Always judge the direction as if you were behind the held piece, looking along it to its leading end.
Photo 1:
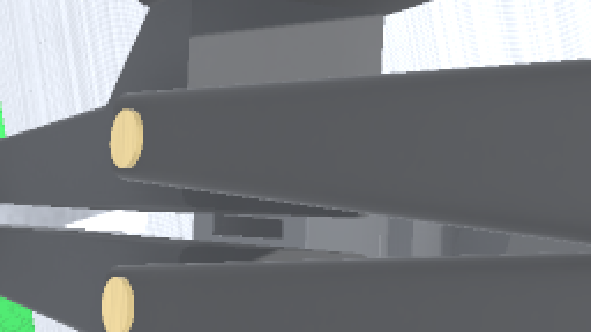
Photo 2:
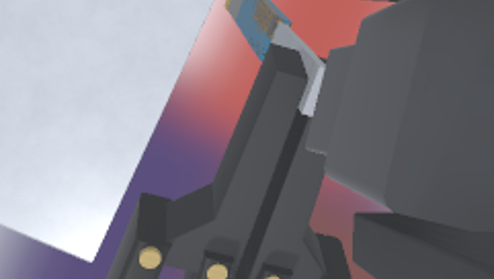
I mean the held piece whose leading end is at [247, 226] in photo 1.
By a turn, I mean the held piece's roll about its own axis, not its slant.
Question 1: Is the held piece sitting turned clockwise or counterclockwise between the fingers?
clockwise
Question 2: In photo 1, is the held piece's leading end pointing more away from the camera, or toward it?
toward
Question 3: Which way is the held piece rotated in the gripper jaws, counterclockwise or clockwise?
clockwise
